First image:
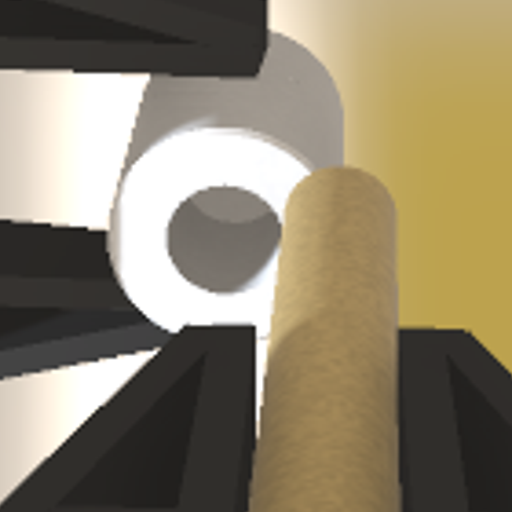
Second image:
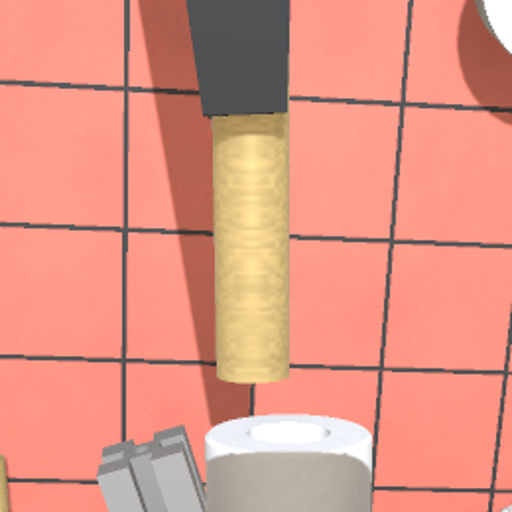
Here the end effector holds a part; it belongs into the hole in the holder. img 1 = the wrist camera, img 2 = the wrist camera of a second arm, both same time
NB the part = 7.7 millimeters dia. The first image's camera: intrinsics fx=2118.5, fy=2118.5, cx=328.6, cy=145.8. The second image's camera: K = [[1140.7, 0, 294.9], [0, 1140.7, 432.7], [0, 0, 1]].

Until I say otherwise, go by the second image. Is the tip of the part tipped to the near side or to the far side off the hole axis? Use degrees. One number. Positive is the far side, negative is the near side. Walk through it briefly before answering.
If it were straight, the part would be seen about 79° from end-on
It's seen about 78° from end-on
Its rear end leans 79 - 78 = 1° to the near side, so its tip points to the far side
Answer: +1
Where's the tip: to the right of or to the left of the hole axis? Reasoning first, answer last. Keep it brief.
Tip at (253, 375), hole at (288, 432)
Gap along the axis ≈ 4.2 mm
Pushed straight in, it lands at (253, 414)
Its miss has a component of 35.3 px left
Scale that way ≈ 9.67 px/mm
Offset = 35.3 / 9.67 = 3.7 mm
Answer: Left
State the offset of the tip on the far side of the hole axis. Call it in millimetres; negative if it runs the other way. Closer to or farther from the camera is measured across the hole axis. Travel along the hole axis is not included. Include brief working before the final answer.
The second image: tip at (253, 375), hole at (288, 432)
The first image: tip at (340, 218), hole at (225, 240)
Let g be the gap along the axis, d the offset away from the second image's camera, and s the offset to the right in the second image
s ≈ -3.6 mm
In the second image it looks 6.0 mm out along the axis: 0.97 g + 0.24 d = 6.0
In the first image it looks 7.6 mm across the axis (right is positive): 0.99 d + 0.12 s = 7.6
Solving: g = 4.2 mm, d = 8.1 mm
Answer: +8.1
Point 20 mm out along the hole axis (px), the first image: (207, 368)
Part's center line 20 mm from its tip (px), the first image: (333, 348)
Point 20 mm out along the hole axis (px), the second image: (288, 229)
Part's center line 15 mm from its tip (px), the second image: (251, 232)
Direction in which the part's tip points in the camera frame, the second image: [0.00, 0.97, 0.26]
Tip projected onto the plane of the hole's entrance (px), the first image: (340, 195)
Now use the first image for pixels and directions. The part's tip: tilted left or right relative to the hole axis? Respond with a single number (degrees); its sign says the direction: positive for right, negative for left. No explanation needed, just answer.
+1
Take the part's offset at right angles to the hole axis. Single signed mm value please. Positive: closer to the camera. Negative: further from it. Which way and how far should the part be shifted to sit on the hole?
-4.1
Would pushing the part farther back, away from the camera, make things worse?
No
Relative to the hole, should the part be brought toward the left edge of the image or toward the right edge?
It should be brought toward the left edge.
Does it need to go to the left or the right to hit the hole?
left
